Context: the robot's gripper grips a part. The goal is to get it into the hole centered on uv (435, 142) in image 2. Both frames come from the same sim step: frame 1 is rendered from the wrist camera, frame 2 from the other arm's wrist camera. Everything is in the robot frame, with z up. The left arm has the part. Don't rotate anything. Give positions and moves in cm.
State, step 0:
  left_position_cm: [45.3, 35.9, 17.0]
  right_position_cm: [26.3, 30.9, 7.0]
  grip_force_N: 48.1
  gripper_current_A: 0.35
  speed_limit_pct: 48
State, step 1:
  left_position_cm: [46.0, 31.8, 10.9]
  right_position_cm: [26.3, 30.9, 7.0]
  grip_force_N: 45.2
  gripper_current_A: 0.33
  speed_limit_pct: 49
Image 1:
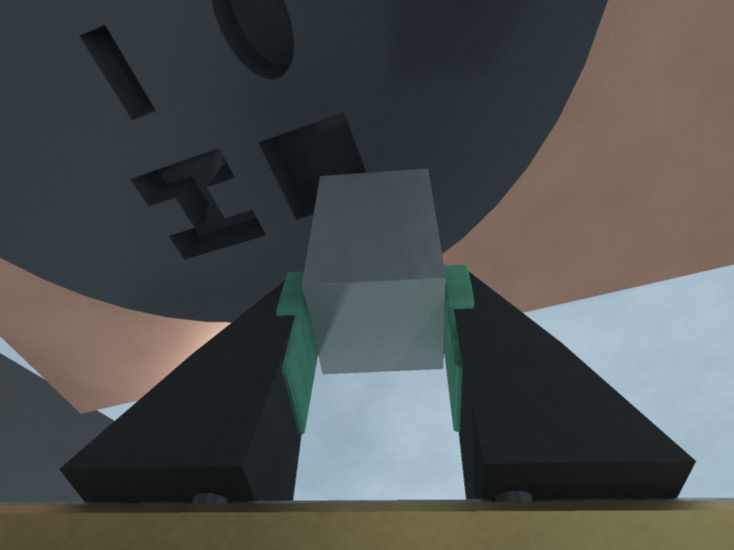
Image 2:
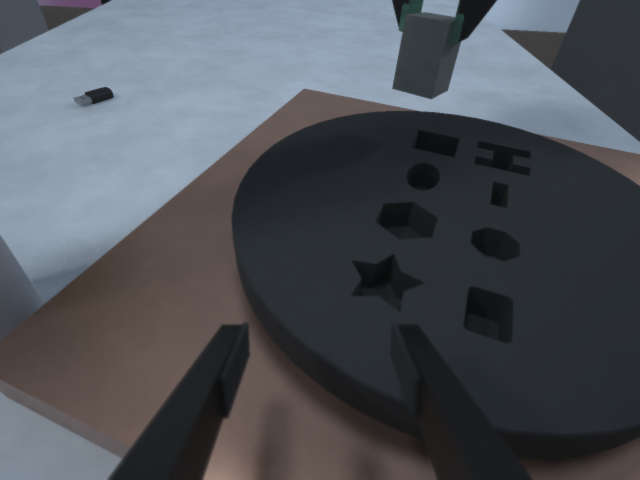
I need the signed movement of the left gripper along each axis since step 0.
[0.7, -4.1, -6.1]
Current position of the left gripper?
[46.0, 31.8, 10.9]
